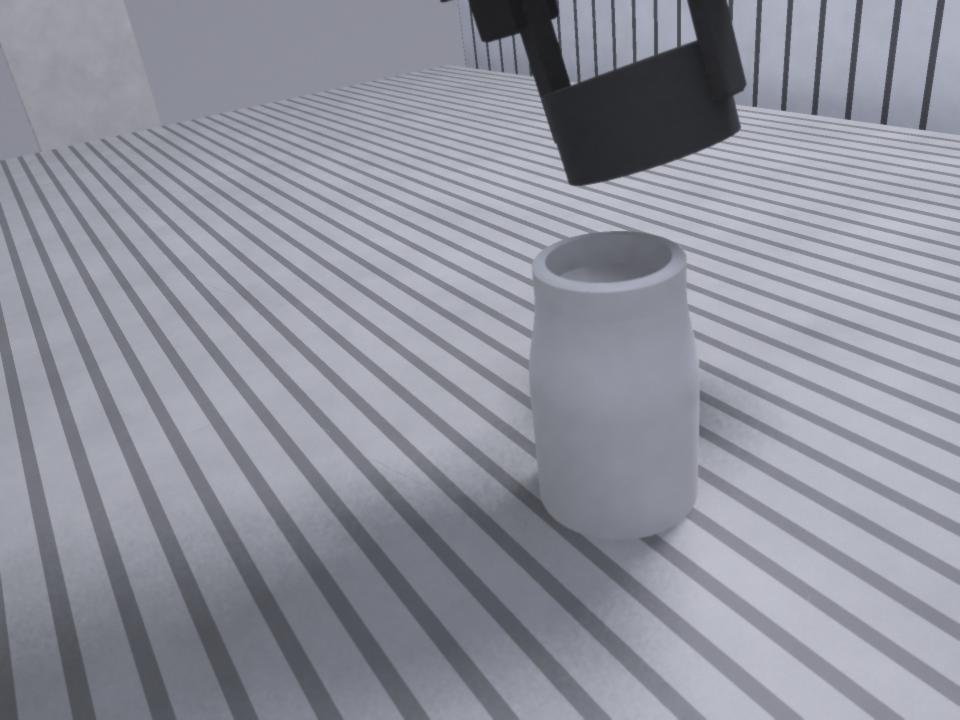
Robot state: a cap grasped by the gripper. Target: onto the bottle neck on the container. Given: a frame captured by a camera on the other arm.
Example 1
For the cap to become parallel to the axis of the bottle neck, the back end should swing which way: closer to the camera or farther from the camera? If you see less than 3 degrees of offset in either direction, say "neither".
closer
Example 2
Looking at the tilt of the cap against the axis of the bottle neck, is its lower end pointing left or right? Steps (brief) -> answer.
Lower end at [652, 156]
20 mm back along its center line: [633, 89]
If it were straight, that would be at [651, 87]
The difference has a component of 17.5 px left
At about 3.52 px/mm, that's 17.5 / 3.52 = 5.0 mm
Its back end leans asin(5.0 / 20) = 14° that way, so its lower end points right
Answer: right
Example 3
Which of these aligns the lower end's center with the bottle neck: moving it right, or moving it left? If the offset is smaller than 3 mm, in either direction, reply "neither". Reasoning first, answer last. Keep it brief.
Lower end at [652, 156], bottle neck at [607, 257]
Gap along the axis ≈ 26.3 mm
Pushed straight on, it lands at [653, 238]
Its miss has a component of 46.2 px right
Scale that way ≈ 3.28 px/mm
Offset = 46.2 / 3.28 = 14.1 mm
Answer: left
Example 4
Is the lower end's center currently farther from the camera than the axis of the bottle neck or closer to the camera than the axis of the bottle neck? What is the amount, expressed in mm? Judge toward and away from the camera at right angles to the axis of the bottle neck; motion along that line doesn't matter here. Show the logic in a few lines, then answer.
Lower end at [652, 156], bottle neck at [607, 257]
Gap along the axis ≈ 26.3 mm
Pushed straight on, it lands at [653, 238]
Its miss has a component of 16.2 px farther from the camera
Scale that way ≈ 1.2 px/mm
Offset = 16.2 / 1.2 = 13.5 mm
Answer: 13.5 mm farther
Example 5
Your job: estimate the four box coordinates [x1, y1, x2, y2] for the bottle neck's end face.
[534, 231, 683, 288]
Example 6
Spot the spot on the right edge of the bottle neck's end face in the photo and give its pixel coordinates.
[683, 253]
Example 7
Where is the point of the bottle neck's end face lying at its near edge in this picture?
[606, 287]
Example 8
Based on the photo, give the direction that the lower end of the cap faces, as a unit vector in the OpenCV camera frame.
[0.33, 0.90, 0.28]
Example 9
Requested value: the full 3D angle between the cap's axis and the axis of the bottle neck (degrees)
17
